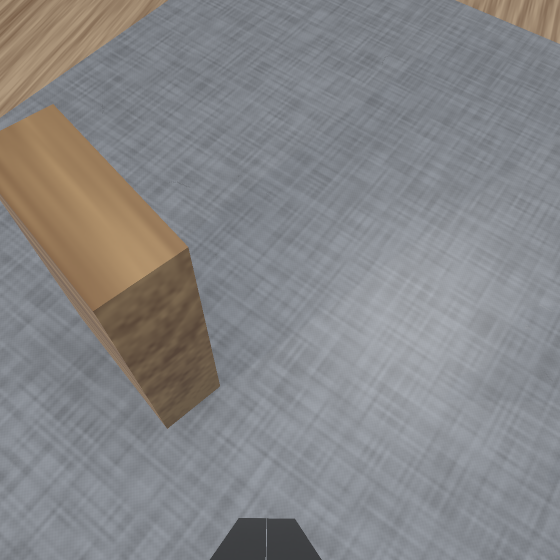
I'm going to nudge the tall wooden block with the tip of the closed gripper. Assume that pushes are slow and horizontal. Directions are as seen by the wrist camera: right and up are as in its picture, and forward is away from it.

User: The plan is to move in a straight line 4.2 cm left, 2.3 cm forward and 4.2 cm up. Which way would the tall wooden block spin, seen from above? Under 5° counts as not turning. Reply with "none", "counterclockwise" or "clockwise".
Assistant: clockwise

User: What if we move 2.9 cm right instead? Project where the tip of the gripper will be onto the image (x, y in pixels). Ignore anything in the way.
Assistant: (381, 525)
